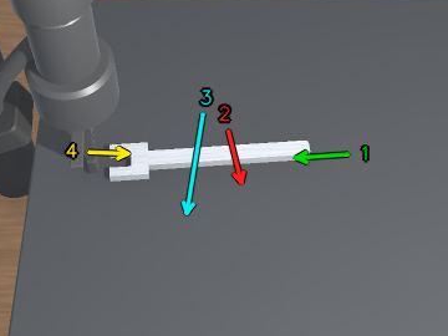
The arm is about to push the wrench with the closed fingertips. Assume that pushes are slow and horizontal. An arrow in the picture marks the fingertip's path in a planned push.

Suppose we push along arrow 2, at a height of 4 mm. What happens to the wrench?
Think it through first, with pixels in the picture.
The push goes from (228, 131) to (241, 182).
In the picture, it goes mostly down.
The center of mass is at (200, 156).
The push's line passes right of the center of mass.
Pushing down, right of the center of mass, turns it clockwise.
Answer: It slides, and turns clockwise by about 30° (seen from above).
